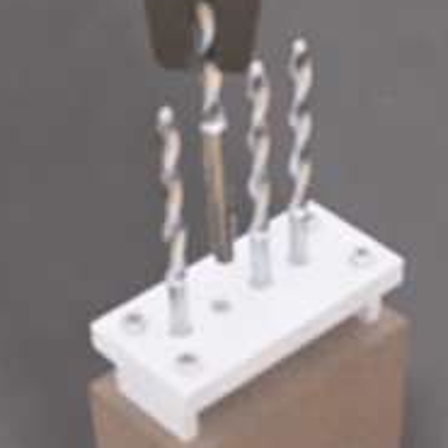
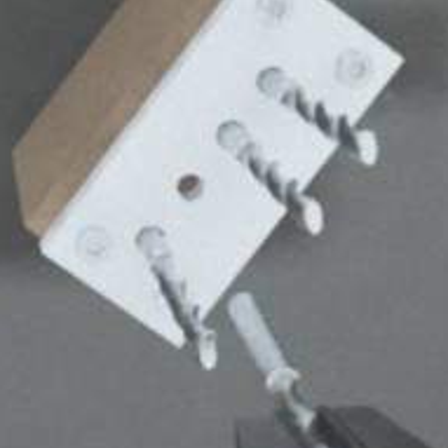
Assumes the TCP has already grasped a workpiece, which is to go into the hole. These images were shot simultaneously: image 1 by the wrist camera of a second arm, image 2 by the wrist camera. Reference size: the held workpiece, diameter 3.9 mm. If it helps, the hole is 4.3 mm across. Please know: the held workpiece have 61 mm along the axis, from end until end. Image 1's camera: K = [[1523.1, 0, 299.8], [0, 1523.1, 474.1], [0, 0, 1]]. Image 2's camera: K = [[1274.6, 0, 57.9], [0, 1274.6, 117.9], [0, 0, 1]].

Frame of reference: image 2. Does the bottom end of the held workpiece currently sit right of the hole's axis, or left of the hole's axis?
Right
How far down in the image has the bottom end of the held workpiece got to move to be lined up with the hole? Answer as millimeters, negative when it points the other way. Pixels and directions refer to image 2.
-11.5
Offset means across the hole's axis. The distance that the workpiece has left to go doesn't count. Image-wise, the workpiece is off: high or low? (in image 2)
Low
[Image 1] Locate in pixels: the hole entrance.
[221, 305]
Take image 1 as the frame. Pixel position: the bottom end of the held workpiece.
[225, 260]
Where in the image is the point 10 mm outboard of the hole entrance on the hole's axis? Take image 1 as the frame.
[219, 262]
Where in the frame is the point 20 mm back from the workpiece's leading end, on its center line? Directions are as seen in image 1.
[216, 161]
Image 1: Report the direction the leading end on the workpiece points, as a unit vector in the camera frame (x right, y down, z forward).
[0.03, 0.69, 0.72]
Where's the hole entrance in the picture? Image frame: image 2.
[190, 187]
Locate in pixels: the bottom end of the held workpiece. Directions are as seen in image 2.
[242, 305]
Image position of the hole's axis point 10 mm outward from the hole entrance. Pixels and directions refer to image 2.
[202, 205]
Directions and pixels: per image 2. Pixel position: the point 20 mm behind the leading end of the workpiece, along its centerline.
[271, 360]
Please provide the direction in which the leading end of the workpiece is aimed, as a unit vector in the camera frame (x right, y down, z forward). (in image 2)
[-0.03, -0.19, 0.98]
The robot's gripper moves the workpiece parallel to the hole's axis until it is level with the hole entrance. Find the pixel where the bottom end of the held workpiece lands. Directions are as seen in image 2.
[213, 261]
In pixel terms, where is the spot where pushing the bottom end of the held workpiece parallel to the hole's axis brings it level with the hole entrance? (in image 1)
[228, 348]
